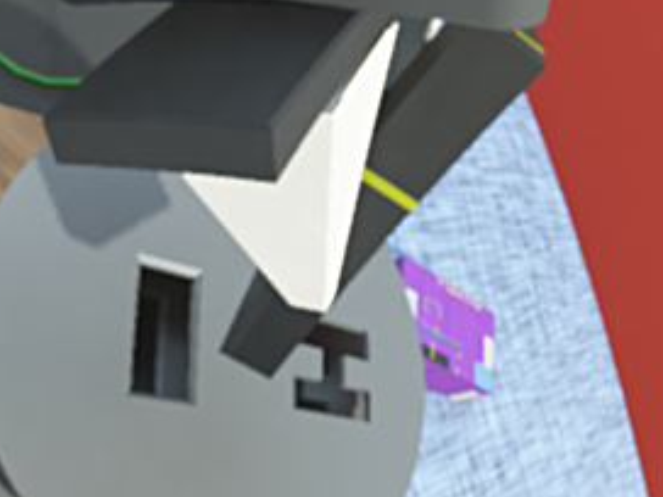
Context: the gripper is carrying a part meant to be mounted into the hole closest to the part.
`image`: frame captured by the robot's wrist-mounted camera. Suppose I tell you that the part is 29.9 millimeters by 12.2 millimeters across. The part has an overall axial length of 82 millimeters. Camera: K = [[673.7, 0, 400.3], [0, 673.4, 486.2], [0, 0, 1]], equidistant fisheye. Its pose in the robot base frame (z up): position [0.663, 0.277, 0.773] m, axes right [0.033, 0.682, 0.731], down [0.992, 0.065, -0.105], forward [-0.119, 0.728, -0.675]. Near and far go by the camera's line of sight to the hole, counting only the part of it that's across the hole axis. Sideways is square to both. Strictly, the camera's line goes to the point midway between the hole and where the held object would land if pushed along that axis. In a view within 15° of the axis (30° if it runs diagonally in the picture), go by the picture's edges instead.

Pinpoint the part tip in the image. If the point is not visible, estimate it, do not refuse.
(261, 321)

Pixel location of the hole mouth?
(165, 328)

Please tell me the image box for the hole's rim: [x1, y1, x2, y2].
[131, 259, 197, 399]

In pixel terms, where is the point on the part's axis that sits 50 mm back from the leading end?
(392, 152)

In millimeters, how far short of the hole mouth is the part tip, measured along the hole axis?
31.3 mm

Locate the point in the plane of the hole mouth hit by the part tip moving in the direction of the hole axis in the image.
(190, 357)

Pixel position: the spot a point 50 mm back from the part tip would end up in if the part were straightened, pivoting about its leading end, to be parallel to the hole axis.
(438, 240)

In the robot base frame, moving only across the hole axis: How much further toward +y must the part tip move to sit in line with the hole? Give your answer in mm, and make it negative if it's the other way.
-7.7

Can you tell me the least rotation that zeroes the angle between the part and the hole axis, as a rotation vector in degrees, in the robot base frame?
[-8, 20, 0]

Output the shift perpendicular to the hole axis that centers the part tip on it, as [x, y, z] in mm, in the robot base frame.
[-6.2, -7.7, 0.0]

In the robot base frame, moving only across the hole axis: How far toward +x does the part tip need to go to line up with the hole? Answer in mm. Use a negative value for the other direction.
-6.2

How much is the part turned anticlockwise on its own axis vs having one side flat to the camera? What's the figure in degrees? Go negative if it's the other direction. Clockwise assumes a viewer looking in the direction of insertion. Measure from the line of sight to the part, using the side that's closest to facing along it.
9

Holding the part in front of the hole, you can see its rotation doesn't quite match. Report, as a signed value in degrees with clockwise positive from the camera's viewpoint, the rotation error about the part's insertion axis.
+26 degrees

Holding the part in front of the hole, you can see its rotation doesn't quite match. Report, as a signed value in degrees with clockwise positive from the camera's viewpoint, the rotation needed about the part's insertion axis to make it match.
-26 degrees

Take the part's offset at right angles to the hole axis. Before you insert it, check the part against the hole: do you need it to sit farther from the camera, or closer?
Closer

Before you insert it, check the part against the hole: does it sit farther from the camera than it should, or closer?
Farther
